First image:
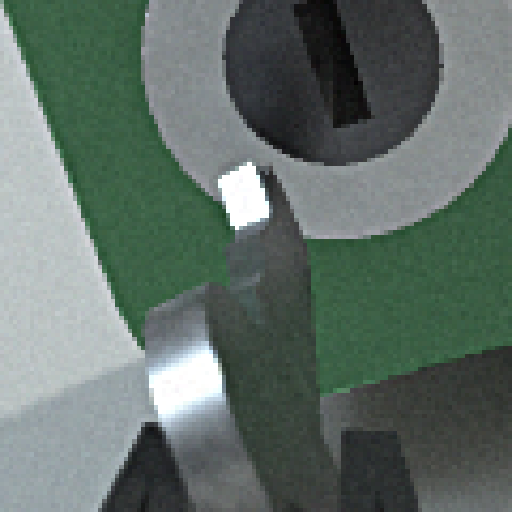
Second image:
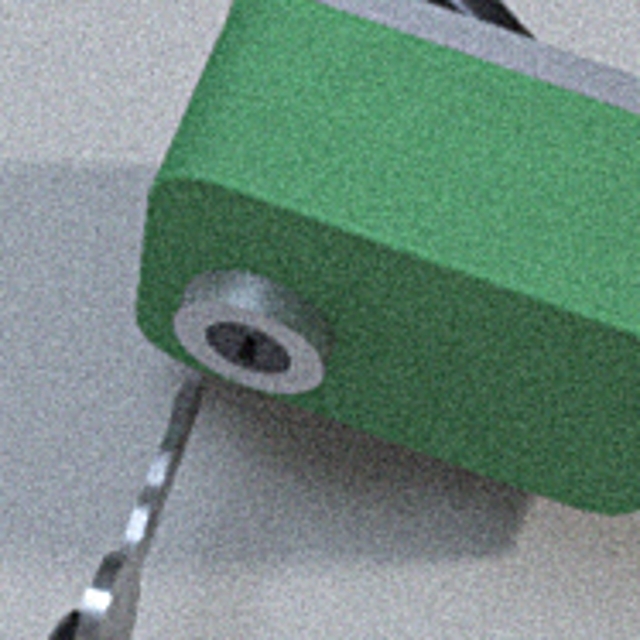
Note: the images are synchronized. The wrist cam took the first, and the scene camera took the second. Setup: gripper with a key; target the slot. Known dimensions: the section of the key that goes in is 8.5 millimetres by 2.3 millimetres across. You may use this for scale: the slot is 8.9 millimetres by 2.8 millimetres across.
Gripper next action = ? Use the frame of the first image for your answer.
Swing the key's back end 3° to the left, pivoting on its tip. Twist it 9° clockwise, as seen from its back end. Move the key 4.0 mm to the right and 7.0 mm nearer to the camera. Then slide it straight in.

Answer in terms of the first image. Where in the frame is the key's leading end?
(262, 188)

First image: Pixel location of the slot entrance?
(332, 62)

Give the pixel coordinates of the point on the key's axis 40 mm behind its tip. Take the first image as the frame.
(272, 454)

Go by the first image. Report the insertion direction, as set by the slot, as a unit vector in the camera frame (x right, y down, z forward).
[-0.03, -0.48, 0.88]

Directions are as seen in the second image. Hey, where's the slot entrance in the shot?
(248, 348)

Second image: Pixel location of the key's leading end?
(196, 377)

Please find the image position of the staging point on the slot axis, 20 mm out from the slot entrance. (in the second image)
(203, 455)

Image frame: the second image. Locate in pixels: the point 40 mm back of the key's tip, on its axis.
(115, 599)

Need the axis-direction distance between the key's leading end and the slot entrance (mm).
5.5 mm

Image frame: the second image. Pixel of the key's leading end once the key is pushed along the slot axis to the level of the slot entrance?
(208, 349)

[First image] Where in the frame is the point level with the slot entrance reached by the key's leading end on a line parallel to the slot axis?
(265, 158)
